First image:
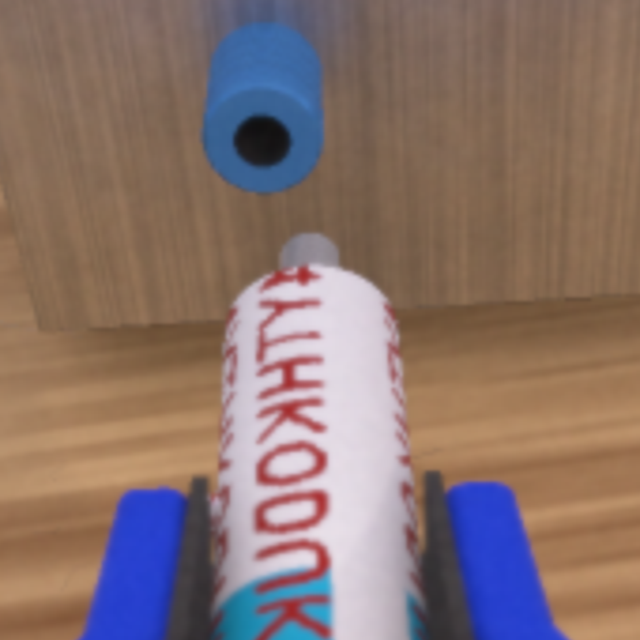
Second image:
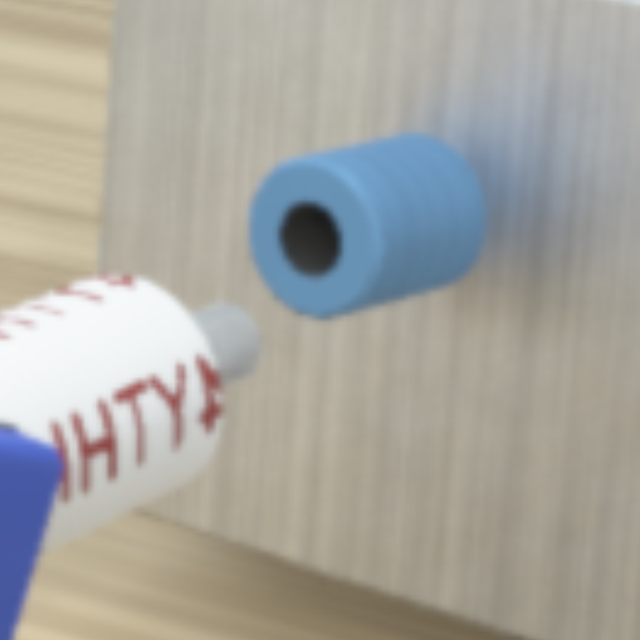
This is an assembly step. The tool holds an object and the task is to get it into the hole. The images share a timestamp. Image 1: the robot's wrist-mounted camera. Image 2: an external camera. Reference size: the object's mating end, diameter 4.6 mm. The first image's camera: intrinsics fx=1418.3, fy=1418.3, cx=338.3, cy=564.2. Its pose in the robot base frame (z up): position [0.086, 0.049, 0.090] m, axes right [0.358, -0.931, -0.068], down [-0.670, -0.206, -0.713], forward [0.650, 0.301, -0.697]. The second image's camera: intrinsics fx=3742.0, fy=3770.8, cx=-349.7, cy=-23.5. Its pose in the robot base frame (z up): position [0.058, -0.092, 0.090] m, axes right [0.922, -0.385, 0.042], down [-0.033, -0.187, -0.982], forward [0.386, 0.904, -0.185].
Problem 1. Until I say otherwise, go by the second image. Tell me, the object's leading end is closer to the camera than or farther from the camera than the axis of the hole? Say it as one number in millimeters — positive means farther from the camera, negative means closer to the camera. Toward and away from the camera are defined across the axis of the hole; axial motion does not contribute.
-2.0
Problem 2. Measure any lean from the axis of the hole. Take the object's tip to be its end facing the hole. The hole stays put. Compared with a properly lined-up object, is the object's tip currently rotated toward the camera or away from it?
The tip is rotated 1.8° toward the camera.
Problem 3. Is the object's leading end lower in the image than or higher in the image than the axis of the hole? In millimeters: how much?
4.5 mm lower
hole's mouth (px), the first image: (262, 141)
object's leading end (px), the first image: (309, 255)
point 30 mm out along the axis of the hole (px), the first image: (250, 356)
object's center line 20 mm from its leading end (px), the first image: (314, 437)
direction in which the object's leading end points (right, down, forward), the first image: [-0.03, -0.77, 0.64]
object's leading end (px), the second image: (230, 339)
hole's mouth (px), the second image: (310, 239)
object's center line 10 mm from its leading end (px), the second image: (125, 386)
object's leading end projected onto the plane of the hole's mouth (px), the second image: (356, 304)
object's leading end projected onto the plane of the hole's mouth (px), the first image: (310, 174)
